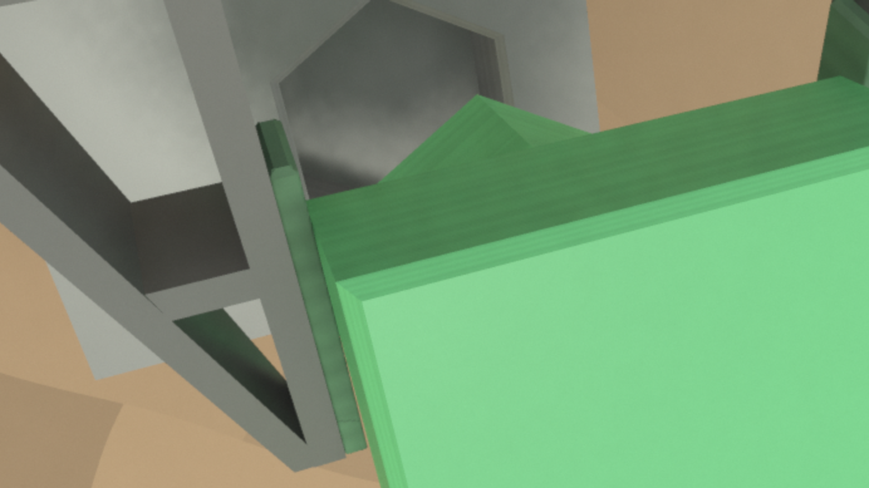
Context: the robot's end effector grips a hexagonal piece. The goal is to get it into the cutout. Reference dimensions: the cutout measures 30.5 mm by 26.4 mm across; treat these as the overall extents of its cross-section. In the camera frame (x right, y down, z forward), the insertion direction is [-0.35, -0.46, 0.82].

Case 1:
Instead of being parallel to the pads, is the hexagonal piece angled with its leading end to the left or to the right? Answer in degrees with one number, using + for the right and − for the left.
0
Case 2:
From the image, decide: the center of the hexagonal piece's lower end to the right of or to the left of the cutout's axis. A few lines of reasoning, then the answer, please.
Leading end at (495, 223), cutout at (403, 124)
Gap along the axis ≈ 28.2 mm
Pushed straight in, it lands at (432, 143)
Its miss has a component of 26.8 px to the right
Scale that way ≈ 8.01 px/mm
Offset = 26.8 / 8.01 = 3.3 mm
Answer: Right
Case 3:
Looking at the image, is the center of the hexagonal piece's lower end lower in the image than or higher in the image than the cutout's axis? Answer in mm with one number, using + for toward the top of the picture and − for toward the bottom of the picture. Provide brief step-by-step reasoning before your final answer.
Leading end at (495, 223), cutout at (403, 124)
Gap along the axis ≈ 28.2 mm
Pushed straight in, it lands at (432, 143)
Its miss has a component of 22.3 px toward the bottom of the picture
Scale that way ≈ 7.92 px/mm
Offset = 22.3 / 7.92 = 2.8 mm
Answer: -2.8
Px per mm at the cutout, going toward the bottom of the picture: 8.0
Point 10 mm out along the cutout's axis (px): (422, 148)
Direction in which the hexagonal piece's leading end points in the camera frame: [-0.35, -0.46, 0.82]
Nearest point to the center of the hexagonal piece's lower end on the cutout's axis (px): (462, 201)
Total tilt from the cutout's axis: 0°
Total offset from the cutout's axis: 4.4 mm
